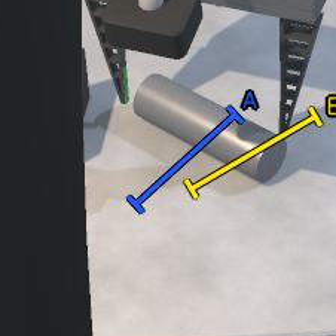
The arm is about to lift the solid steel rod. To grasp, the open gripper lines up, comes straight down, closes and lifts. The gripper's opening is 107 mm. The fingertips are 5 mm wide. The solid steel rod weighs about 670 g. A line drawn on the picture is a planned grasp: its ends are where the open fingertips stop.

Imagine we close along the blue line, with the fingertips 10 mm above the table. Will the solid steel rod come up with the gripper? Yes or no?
Yes
